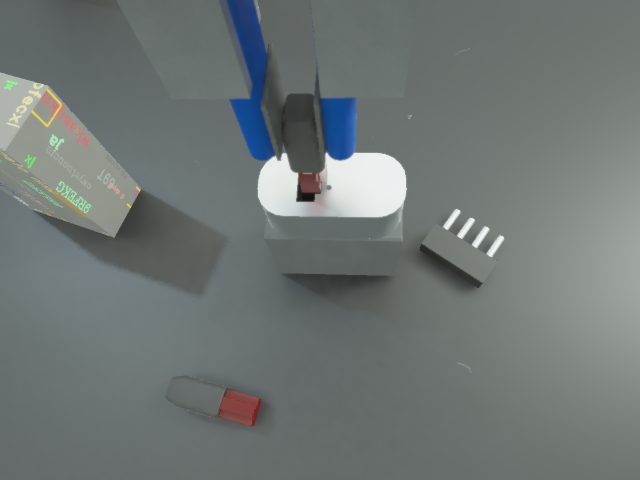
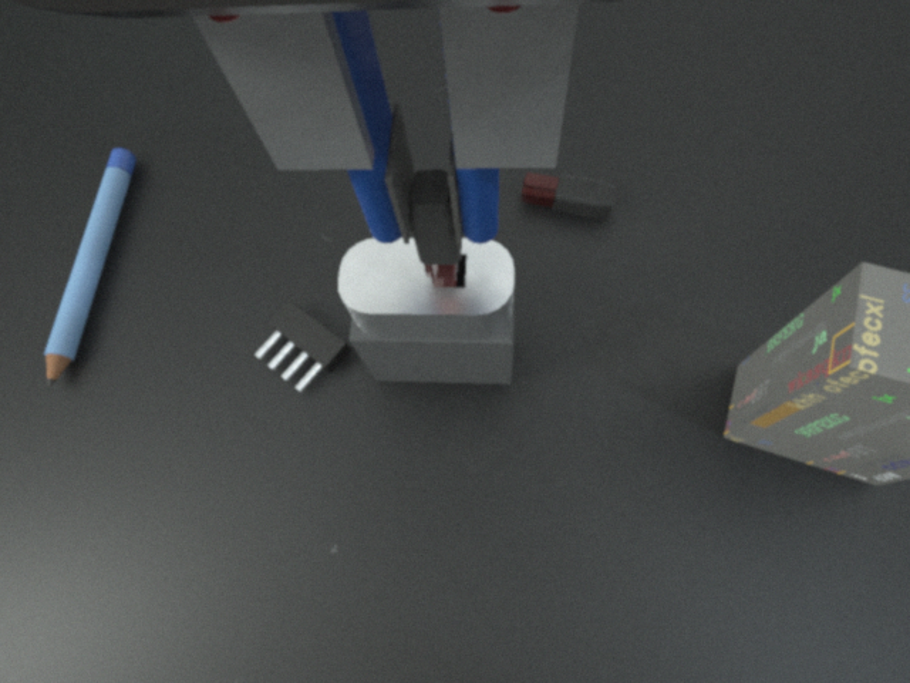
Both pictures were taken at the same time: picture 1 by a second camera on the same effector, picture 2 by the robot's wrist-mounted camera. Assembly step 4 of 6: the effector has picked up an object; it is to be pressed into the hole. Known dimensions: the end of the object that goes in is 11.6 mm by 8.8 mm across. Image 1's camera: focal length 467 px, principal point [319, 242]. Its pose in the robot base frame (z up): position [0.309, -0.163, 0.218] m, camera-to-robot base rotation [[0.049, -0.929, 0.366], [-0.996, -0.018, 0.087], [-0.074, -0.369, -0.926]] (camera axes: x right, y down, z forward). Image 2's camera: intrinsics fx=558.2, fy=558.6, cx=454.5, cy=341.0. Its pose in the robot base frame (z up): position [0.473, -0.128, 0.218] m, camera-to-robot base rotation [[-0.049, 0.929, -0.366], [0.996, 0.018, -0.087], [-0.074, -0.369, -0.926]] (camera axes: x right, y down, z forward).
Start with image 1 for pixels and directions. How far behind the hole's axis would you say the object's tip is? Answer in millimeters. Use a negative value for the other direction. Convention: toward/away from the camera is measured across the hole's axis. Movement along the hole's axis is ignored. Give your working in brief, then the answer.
Image 1: leading end at [312, 178], hole at [306, 187]
Image 2: leading end at [445, 270], hole at [455, 270]
Let g be the gap along the axis, d the offset away from image 1's camera, and s the offset to the right in image 1
s ≈ 2.8 mm
In image 1 it looks 2.7 mm out along the axis: 0.48 g + 0.87 d - 0.01 s = 2.7
In image 2 it looks 0.4 mm out along the axis: 0.49 g - 0.87 d - 0.04 s = 0.4
Solving: g = 3.3 mm, d = 1.3 mm
Answer: 1.3
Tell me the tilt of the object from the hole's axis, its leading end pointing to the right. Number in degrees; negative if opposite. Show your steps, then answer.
Leading end at [312, 178]
30 mm back along its center line: [303, 129]
If it were straight, that would be at [303, 129]
The difference has a component of 0.0 px to the left
At about 3.31 px/mm, that's 0.0 / 3.31 = 0.0 mm
Its rear end leans asin(0.0 / 30) = 0° that way
Answer: 0
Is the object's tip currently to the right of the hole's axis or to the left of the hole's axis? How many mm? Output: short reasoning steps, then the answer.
Leading end at [312, 178], hole at [306, 187]
Gap along the axis ≈ 3.4 mm
Pushed straight in, it lands at [313, 183]
Its miss has a component of 7.6 px to the right
Scale that way ≈ 2.72 px/mm
Offset = 7.6 / 2.72 = 2.8 mm
Answer: 2.8 mm right
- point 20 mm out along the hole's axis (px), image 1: [300, 158]
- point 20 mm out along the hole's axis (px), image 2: [449, 235]
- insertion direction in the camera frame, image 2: [0.07, 0.37, 0.93]
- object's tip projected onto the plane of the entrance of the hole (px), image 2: [446, 276]
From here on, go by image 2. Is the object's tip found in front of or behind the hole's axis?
in front
